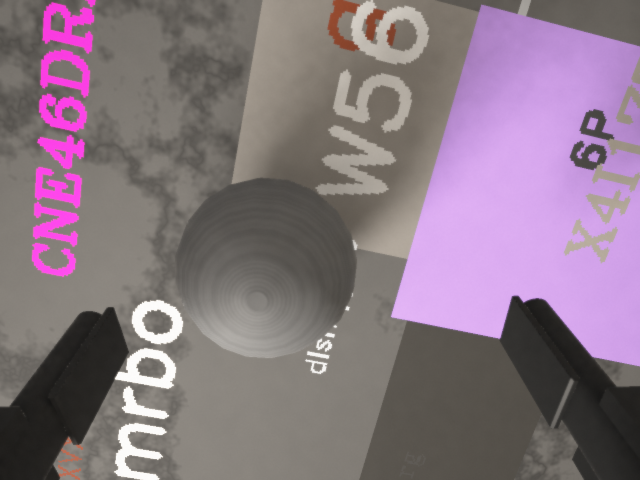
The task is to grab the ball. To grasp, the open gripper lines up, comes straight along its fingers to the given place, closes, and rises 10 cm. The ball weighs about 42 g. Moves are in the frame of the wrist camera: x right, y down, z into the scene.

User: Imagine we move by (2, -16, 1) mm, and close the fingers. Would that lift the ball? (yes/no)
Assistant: yes

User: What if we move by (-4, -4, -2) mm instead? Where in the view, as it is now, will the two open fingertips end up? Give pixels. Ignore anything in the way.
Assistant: (103, 316) and (493, 305)
